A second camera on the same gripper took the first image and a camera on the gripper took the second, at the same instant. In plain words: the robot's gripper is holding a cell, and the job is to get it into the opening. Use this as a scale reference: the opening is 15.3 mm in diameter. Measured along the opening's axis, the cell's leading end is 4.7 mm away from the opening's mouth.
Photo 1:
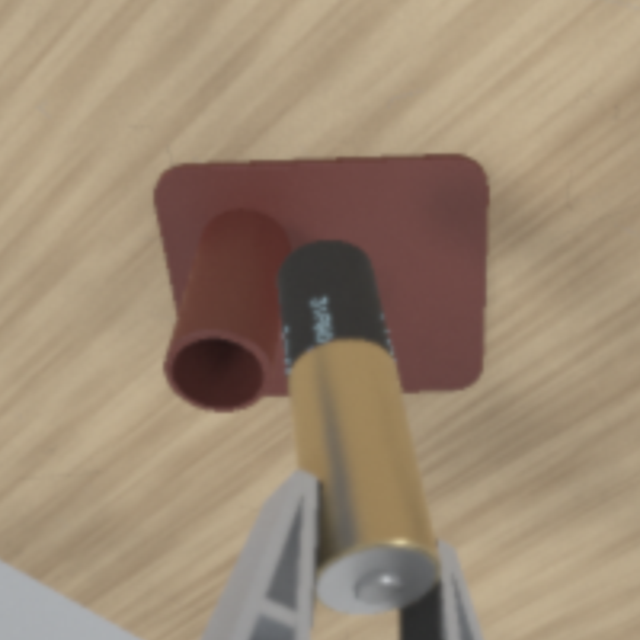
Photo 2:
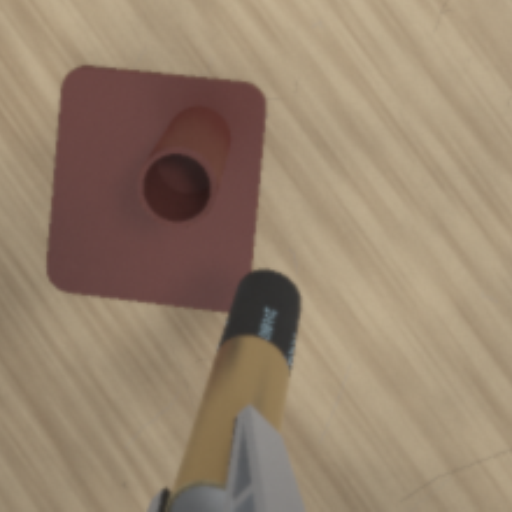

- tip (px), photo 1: (325, 275)
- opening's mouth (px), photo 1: (217, 374)
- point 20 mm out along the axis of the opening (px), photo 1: (198, 463)
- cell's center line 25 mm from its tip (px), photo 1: (346, 404)
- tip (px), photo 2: (268, 298)
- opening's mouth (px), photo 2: (176, 187)
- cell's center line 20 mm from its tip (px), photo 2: (251, 368)
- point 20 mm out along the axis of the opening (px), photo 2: (160, 225)
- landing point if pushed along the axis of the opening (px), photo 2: (269, 287)
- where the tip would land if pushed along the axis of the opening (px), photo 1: (326, 257)
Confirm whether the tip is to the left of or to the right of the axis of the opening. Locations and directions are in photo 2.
right
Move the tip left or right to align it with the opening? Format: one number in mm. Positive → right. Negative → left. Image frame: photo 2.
-24.5
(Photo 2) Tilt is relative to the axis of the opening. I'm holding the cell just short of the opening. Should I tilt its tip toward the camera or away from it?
Away from the camera.
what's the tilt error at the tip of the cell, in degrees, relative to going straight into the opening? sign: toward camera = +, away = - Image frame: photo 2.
+9°
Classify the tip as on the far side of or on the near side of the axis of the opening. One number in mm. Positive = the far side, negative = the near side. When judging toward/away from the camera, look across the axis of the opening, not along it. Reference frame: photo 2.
17.0
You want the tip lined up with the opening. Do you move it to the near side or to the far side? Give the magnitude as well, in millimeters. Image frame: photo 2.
17.0 mm to the near side
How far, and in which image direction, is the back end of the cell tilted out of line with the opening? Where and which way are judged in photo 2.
6° to the left
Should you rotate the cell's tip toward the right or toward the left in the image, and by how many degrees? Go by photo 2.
Toward the left, 6°
